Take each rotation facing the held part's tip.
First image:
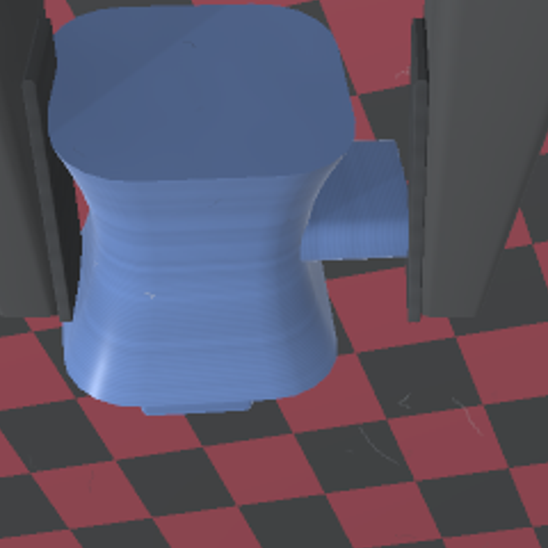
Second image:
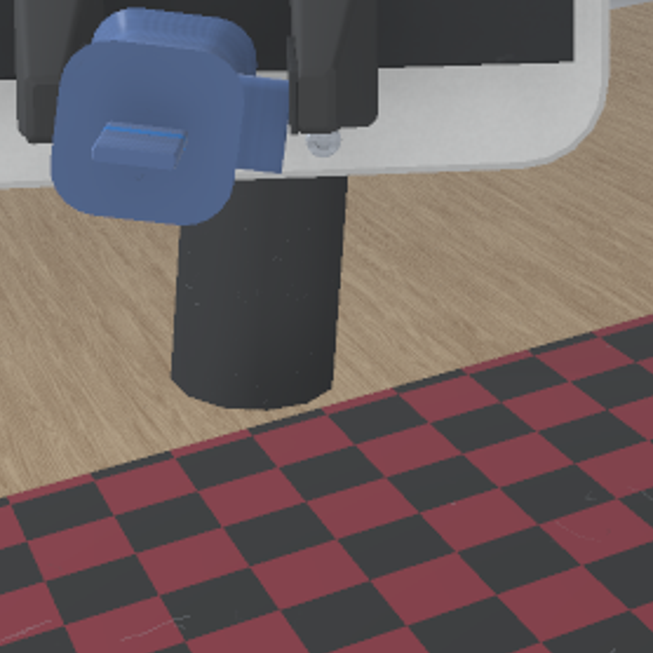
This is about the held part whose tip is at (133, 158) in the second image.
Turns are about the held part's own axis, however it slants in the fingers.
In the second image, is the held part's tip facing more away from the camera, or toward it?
Toward

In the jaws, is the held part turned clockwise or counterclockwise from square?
Clockwise

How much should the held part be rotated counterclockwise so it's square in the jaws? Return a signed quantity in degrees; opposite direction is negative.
8.1
